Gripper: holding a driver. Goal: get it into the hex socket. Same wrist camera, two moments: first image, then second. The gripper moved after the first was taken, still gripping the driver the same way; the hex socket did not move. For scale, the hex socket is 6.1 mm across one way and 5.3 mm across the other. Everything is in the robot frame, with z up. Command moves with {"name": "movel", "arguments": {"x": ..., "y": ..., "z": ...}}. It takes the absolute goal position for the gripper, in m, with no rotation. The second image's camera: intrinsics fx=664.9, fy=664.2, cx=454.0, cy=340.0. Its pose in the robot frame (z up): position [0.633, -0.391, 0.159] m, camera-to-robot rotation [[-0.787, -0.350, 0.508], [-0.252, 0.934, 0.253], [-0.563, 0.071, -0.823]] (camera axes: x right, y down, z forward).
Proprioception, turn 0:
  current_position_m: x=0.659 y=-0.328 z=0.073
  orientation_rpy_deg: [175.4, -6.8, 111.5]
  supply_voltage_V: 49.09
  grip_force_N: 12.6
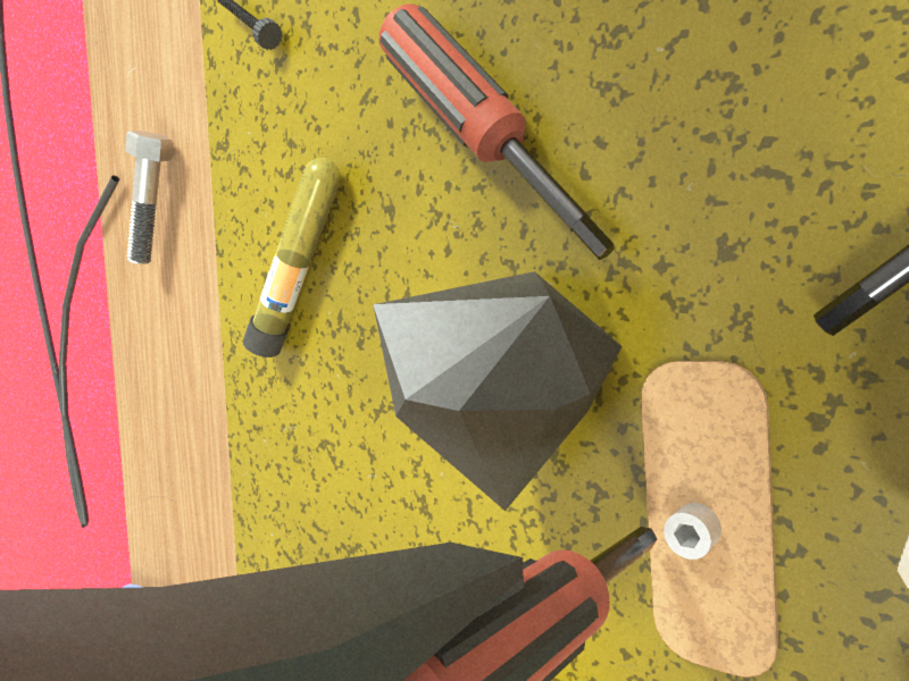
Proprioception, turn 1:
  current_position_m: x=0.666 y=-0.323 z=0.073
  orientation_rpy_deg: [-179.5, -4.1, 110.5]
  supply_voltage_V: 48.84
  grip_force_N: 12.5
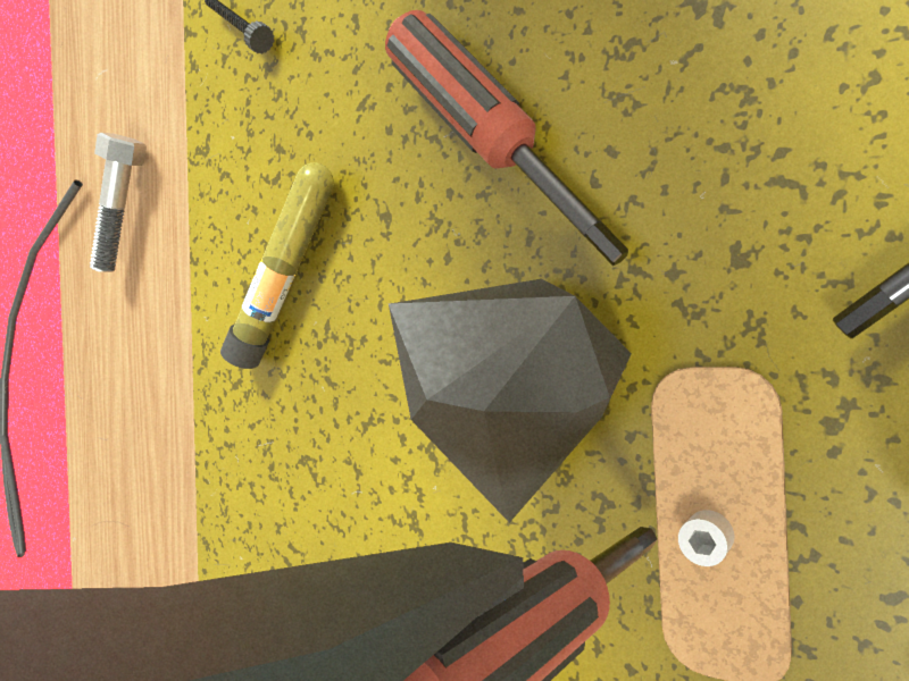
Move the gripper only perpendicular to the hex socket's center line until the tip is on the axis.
{"name": "movel", "arguments": {"x": 0.655, "y": -0.328, "z": 0.073}}

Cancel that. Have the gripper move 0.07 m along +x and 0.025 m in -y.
{"name": "movel", "arguments": {"x": 0.736, "y": -0.348, "z": 0.073}}
